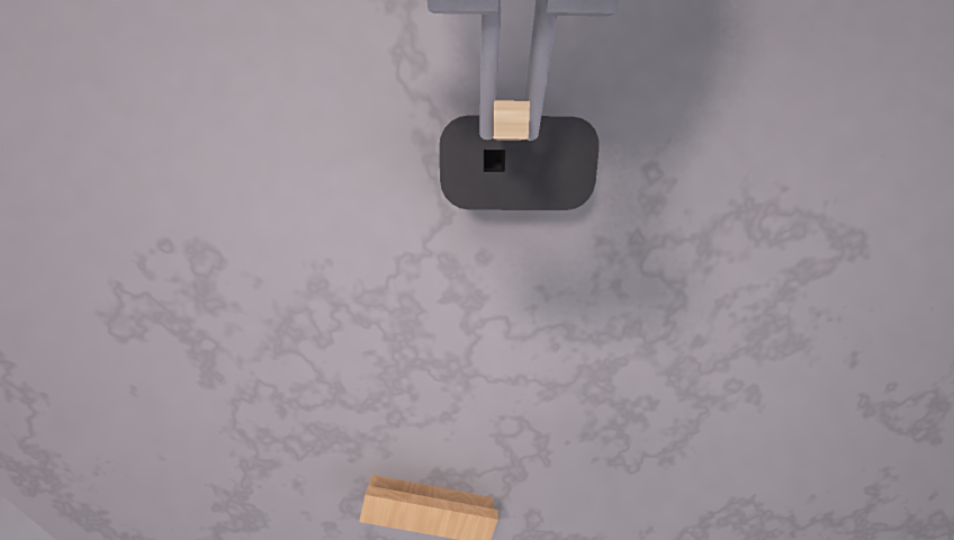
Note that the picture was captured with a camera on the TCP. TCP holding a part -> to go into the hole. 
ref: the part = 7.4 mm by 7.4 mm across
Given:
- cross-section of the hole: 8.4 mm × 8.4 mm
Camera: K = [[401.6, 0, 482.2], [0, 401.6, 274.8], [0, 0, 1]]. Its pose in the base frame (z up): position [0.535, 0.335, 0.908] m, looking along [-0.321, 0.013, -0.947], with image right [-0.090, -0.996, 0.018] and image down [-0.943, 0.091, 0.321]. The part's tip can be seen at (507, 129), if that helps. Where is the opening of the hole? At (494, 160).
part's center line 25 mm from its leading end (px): (508, 127)
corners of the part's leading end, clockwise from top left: (497, 118), (518, 118), (517, 140), (497, 140)
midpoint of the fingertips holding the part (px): (508, 130)
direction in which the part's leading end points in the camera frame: [0.05, -0.31, 0.95]
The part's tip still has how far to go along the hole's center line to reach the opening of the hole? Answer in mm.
Can't tell exactly from nearly end-on: about 0 to 17 mm. A side view would help.
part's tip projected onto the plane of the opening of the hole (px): (506, 129)
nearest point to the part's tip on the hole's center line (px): (495, 162)
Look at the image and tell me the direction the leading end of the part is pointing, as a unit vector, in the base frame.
[-0.01, -0.06, -1.00]
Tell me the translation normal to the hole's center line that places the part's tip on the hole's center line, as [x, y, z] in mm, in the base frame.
[-10.9, 5.4, 0.0]
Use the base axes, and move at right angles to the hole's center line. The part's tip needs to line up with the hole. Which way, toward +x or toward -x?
-x
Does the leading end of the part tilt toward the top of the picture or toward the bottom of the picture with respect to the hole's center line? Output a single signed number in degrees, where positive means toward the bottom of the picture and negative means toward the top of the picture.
0
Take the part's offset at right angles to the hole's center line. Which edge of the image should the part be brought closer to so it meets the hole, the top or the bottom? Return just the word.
bottom
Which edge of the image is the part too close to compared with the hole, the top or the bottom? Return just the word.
top
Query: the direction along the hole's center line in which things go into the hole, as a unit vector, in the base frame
[0.00, 0.00, -1.00]
